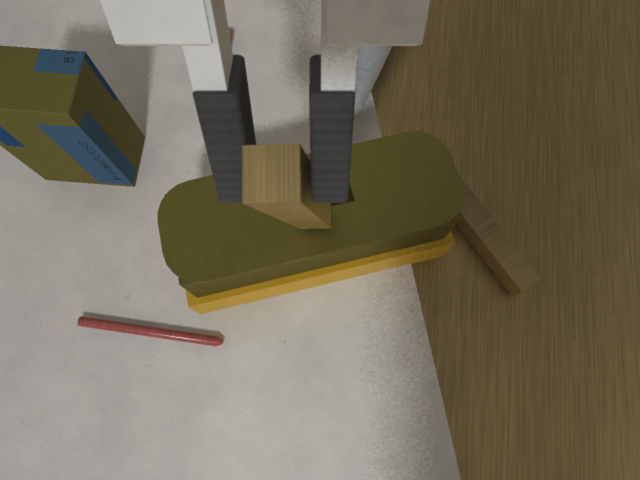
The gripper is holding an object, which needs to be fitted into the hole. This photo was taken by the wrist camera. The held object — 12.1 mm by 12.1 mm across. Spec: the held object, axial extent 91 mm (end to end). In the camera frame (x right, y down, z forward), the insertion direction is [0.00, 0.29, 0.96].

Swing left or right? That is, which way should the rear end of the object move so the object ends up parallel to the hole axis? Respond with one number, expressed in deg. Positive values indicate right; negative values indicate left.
5
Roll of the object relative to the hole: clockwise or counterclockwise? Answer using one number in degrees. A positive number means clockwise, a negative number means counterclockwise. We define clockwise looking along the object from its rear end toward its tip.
14
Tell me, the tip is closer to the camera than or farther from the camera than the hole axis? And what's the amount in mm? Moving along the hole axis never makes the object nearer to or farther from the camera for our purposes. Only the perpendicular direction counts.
Closer, 12.2 mm
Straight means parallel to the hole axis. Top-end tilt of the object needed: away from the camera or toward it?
The top end needs tilting 15° away from the camera.
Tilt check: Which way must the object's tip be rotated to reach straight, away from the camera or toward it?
The tip must be rotated 15° toward the camera.
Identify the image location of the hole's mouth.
(334, 189)
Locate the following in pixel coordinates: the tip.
(315, 213)
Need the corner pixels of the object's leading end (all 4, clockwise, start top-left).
(300, 198), (330, 197), (331, 228), (300, 228)
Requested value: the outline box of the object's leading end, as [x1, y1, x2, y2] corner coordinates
[300, 197, 331, 228]
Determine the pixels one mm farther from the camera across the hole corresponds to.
2.3
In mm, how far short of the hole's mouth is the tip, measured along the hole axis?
4.7 mm
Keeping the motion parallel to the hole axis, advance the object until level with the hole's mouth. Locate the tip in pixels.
(315, 217)
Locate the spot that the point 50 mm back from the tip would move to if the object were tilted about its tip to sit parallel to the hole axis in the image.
(314, 155)
